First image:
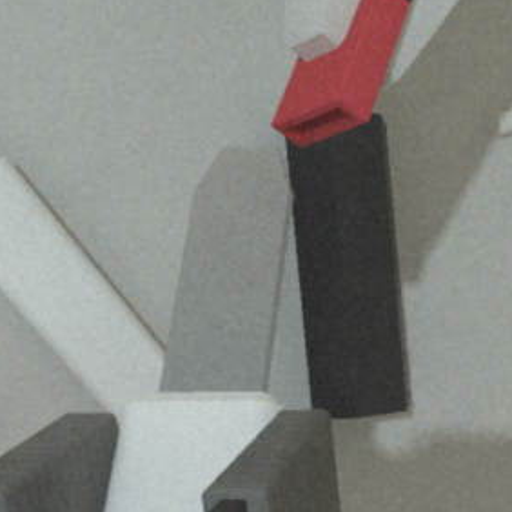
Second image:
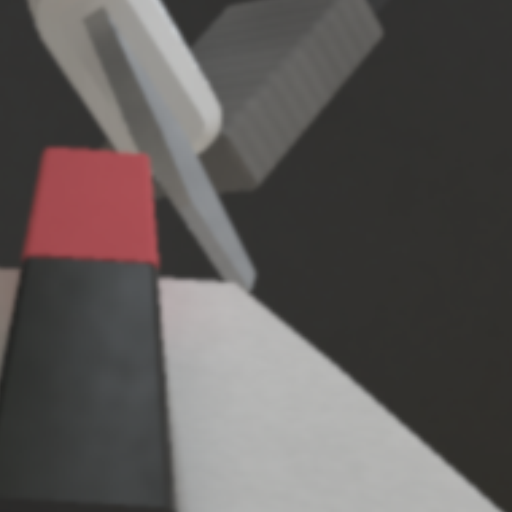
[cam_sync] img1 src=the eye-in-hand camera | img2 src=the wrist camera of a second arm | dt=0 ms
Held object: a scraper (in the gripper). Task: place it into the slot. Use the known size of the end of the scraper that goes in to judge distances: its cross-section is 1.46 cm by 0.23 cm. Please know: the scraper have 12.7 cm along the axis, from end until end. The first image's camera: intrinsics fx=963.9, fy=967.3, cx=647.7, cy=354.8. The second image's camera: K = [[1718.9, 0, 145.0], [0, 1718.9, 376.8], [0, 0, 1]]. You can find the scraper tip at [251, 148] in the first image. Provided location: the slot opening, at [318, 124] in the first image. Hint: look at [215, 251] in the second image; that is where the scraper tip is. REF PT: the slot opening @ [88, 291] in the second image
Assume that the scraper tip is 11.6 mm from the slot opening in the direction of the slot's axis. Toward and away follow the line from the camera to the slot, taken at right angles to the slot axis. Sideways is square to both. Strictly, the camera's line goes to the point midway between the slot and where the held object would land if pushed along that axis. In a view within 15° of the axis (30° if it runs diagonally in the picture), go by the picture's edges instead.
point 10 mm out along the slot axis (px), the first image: [299, 172]
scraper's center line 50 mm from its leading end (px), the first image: [204, 450]
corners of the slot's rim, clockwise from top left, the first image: [283, 130], [338, 107], [354, 119], [298, 141]
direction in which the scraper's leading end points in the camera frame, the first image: [-0.02, -0.93, 0.37]
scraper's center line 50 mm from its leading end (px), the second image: [123, 52]
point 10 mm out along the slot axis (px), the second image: [90, 252]
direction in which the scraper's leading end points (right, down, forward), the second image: [0.15, 0.46, -0.88]
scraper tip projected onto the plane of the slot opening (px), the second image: [224, 296]
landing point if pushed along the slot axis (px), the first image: [274, 91]
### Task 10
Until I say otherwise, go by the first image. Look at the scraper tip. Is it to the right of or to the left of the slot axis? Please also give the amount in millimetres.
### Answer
left, 8.1 mm
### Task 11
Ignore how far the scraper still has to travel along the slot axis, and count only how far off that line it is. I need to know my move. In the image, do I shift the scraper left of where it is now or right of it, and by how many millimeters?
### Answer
Right of it, 8.1 mm
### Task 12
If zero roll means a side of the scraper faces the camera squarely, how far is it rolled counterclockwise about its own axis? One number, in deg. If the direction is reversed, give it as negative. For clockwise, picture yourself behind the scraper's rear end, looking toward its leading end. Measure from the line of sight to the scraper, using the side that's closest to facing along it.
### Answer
24
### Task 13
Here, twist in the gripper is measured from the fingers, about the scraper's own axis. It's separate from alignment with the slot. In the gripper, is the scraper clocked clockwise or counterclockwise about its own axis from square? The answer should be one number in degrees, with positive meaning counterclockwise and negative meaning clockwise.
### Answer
0
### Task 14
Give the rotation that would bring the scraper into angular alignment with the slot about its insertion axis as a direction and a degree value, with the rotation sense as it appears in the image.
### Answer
anticlockwise 36 deg
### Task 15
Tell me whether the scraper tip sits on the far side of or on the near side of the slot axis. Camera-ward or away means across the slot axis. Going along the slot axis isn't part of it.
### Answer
near side
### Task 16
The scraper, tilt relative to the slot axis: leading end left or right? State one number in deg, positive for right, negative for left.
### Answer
-11
